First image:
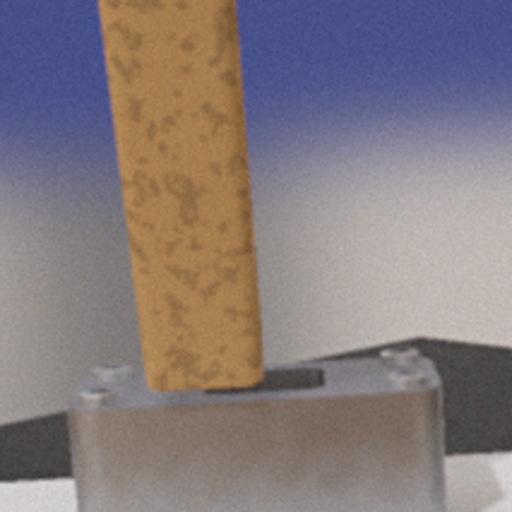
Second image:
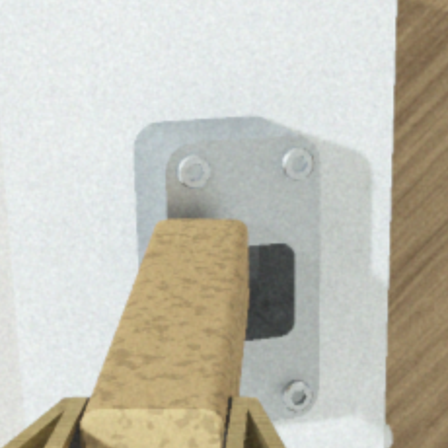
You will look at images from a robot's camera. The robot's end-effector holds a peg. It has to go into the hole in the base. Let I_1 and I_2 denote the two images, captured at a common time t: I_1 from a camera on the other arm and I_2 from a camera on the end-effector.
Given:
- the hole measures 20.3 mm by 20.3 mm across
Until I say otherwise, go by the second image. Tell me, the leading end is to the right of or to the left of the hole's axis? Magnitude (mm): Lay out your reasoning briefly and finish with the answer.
Leading end at (202, 264), hole at (249, 294)
Gap along the axis ≈ 5.9 mm
Pushed straight in, it lands at (193, 257)
Its miss has a component of 55.5 px to the left
Scale that way ≈ 4.68 px/mm
Offset = 55.5 / 4.68 = 11.9 mm
So: Left, 11.9 mm
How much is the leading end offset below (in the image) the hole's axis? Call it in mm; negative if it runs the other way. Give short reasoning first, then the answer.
Leading end at (202, 264), hole at (249, 294)
Gap along the axis ≈ 5.9 mm
Pushed straight in, it lands at (193, 257)
Its miss has a component of 42.3 px toward the top of the picture
Scale that way ≈ 4.75 px/mm
Offset = 42.3 / 4.75 = 8.9 mm
So: -8.9
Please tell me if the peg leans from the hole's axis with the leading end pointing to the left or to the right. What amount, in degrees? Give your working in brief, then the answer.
Leading end at (202, 264)
50 mm back along its center line: (183, 344)
If it were straight, that would be at (290, 338)
The difference has a component of 101.0 px to the left
At about 5.75 px/mm, that's 101.0 / 5.75 = 17.6 mm
Its tail end leans asin(17.6 / 50) = 21° that way, so its leading end points to the right
So: Right, 21°
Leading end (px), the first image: (205, 361)
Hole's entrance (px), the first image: (264, 380)
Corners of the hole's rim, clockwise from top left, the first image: (207, 373), (323, 366), (325, 388), (201, 395)
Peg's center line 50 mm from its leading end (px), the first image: (175, 63)
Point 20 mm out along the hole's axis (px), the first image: (256, 262)
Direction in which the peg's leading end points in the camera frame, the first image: [0.03, 0.81, 0.59]
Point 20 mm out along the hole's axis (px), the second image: (282, 321)
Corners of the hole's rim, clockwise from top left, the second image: (201, 250), (295, 241), (295, 335), (203, 346)
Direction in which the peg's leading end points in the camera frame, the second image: [0.00, -0.40, 0.92]
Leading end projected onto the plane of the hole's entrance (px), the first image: (208, 397)
